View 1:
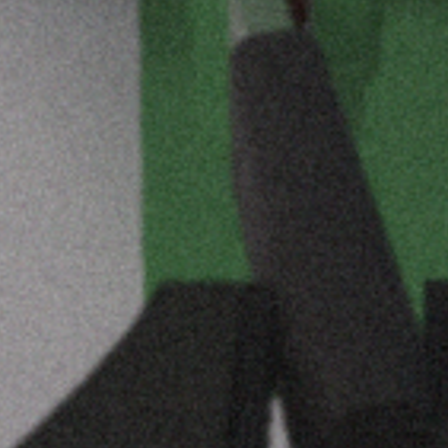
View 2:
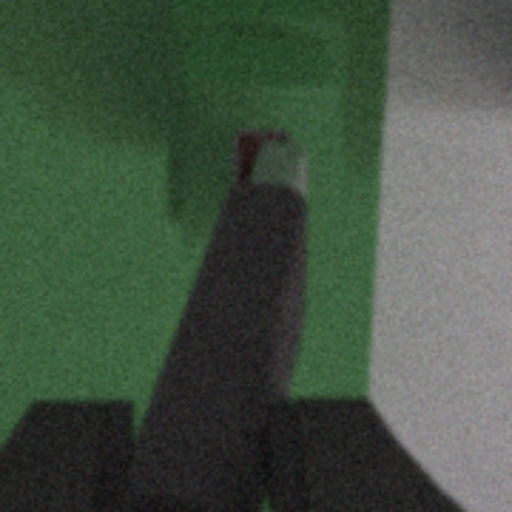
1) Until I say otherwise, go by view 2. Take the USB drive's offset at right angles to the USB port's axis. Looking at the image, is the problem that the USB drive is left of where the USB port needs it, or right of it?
It's right of it.

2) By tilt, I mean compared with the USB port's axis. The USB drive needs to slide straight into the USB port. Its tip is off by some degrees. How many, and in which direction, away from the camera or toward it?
2 degrees, away from the camera.

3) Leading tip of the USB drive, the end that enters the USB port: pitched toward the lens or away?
Away

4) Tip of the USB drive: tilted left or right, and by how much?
Right by 11°
